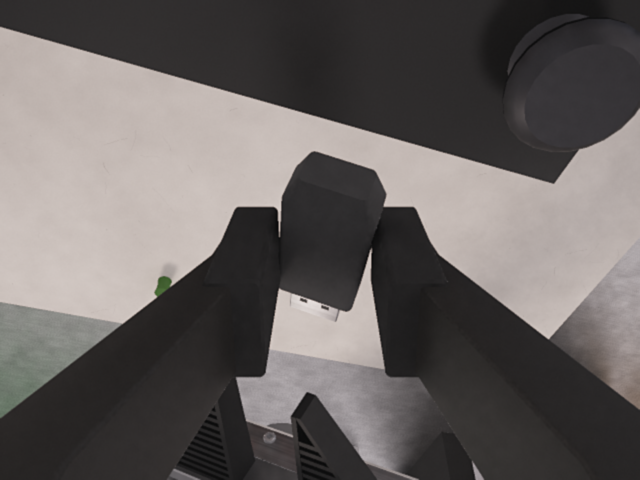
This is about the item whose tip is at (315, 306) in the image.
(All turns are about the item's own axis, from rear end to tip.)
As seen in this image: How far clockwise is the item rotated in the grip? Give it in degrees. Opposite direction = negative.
+19
